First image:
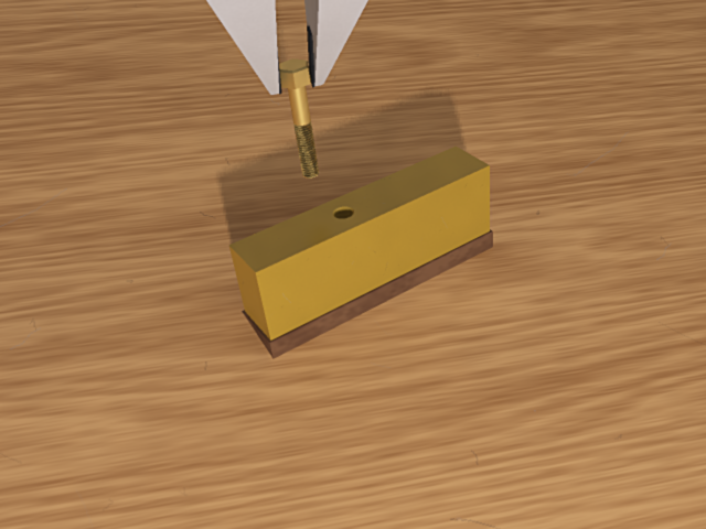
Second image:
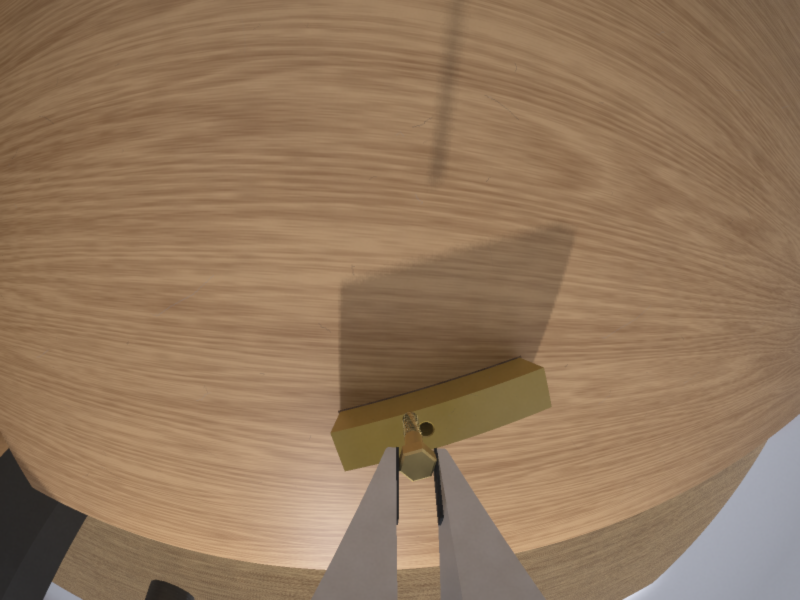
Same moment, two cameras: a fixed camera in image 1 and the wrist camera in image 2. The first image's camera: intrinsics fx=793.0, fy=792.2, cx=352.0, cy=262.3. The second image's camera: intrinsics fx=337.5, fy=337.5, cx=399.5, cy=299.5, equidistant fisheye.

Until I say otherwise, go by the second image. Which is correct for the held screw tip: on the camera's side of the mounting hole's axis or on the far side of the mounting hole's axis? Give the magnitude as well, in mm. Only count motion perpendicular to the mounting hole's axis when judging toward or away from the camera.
Camera's side, 11 mm
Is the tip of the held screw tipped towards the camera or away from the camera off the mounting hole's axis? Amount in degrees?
0 degrees
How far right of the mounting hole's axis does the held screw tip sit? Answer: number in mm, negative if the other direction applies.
-5
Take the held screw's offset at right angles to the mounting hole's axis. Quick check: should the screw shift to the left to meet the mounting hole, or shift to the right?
It should shift to the right.
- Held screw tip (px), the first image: (310, 173)
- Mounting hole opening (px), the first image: (343, 212)
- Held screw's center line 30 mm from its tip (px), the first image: (297, 93)
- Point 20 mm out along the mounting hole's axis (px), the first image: (336, 162)
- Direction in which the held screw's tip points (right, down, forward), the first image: [0.11, 0.79, 0.61]
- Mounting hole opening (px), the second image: (426, 429)
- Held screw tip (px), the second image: (410, 418)
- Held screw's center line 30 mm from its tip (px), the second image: (415, 451)
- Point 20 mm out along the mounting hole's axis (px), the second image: (431, 448)
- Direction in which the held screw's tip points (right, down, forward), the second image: [-0.02, 0.01, 1.00]
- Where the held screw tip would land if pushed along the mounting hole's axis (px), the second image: (408, 408)
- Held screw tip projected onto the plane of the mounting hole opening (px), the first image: (315, 204)
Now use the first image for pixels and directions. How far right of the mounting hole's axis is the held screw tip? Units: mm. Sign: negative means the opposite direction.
-9
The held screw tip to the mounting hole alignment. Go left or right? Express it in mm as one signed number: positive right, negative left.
9
